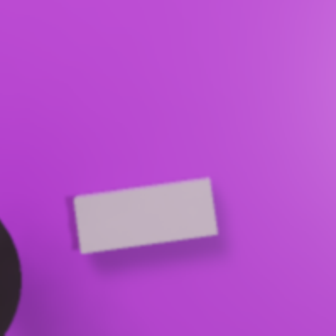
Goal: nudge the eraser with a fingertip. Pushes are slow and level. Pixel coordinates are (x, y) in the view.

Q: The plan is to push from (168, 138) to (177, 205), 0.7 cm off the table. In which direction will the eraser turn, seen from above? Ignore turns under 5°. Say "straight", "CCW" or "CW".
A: CW
